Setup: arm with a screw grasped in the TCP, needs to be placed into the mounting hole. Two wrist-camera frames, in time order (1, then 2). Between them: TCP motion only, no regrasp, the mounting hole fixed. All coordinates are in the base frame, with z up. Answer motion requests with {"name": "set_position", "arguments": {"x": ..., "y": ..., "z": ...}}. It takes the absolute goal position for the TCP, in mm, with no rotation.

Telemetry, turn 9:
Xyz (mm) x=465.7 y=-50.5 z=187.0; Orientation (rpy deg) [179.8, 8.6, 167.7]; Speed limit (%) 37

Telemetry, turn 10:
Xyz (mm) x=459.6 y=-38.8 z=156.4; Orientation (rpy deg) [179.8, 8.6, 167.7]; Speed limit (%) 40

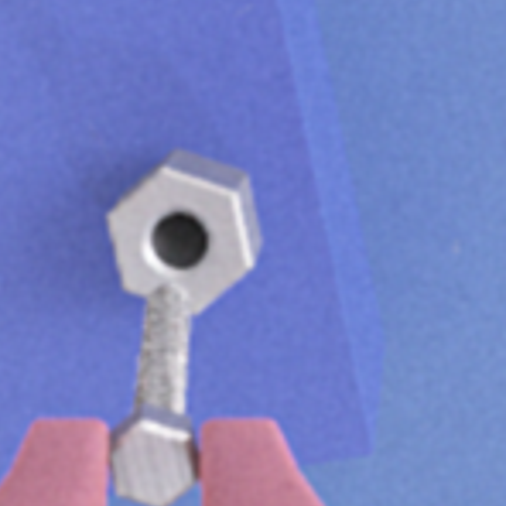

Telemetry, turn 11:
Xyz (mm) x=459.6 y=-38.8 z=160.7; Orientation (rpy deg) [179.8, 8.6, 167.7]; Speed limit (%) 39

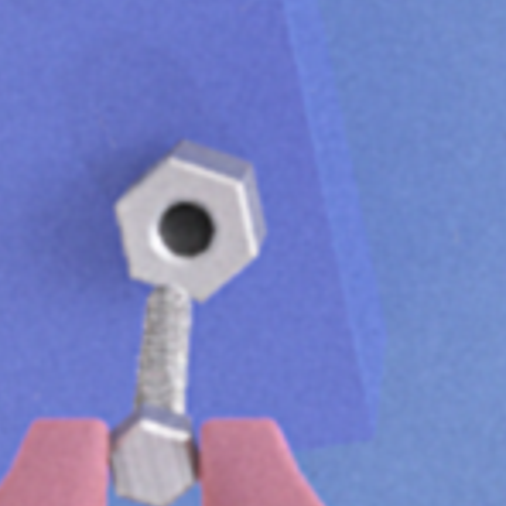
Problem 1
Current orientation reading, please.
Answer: [179.8, 8.6, 167.7]
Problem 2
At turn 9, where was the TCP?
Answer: x=465.7 y=-50.5 z=187.0
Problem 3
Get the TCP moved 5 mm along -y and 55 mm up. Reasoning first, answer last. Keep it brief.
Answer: Now at x=459.6 y=-38.8 z=160.7
Move by x=0.0 y=-5.0 z=55.0
x: 459.6 + 0.0 = 459.6
y: -38.8 - 5.0 = -43.8
z: 160.7 + 55.0 = 215.7
So: {"name": "set_position", "arguments": {"x": 459.6, "y": -43.8, "z": 215.7}}
